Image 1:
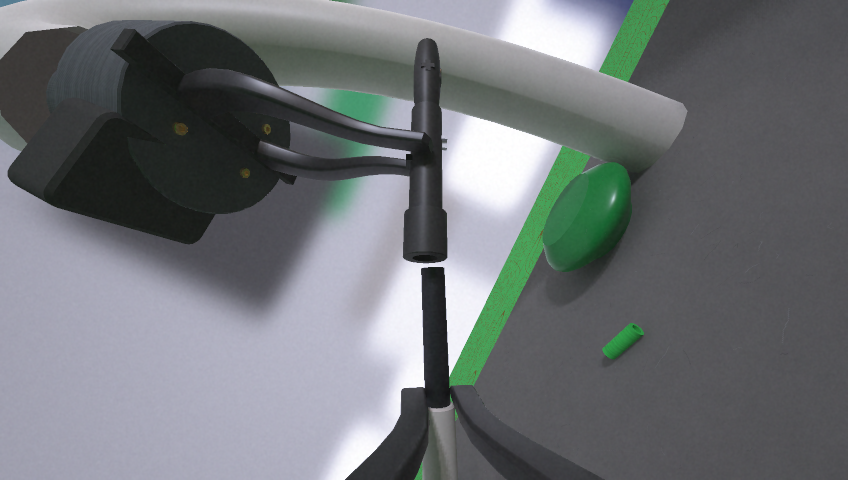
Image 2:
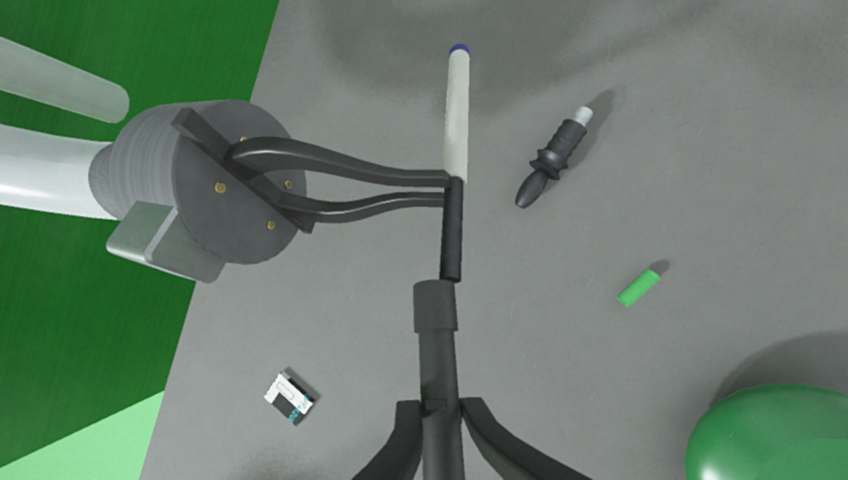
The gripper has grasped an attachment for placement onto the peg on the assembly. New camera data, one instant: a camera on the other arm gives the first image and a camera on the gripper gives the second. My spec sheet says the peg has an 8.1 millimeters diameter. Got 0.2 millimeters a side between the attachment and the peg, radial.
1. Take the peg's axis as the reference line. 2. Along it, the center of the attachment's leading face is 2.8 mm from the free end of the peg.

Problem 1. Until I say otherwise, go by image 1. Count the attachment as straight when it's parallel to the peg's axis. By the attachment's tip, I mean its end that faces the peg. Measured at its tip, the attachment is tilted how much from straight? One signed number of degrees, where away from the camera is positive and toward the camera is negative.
-6.4°
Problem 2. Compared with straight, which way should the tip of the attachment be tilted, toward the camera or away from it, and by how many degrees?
Away from the camera, 6.4°
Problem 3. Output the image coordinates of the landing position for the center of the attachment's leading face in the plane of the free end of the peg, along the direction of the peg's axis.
(425, 266)
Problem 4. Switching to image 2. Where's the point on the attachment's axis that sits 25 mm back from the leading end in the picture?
(437, 361)
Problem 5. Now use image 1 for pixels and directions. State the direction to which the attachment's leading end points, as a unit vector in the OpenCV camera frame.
[-0.01, 0.95, -0.31]
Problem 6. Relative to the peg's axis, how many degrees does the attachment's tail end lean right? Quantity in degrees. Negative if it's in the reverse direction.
2.3
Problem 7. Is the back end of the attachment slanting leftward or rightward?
It slants rightward.
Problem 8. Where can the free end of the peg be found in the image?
(432, 268)
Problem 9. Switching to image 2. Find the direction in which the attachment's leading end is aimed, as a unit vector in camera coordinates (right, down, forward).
[-0.04, -0.91, 0.41]
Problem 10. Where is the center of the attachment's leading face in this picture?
(433, 285)
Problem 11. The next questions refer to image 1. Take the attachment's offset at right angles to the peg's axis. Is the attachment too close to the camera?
Yes.
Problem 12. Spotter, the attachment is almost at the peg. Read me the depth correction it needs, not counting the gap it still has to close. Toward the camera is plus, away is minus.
-5.5 mm
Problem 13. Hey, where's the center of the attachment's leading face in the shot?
(425, 258)
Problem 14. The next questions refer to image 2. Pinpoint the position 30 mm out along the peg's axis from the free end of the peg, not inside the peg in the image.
(446, 370)
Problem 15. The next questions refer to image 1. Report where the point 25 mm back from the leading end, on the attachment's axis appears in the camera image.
(425, 190)
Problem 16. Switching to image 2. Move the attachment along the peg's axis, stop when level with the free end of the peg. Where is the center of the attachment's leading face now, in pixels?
(434, 277)
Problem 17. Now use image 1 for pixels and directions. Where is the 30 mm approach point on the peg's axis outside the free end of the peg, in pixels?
(429, 186)
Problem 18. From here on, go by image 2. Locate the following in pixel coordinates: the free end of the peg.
(449, 280)
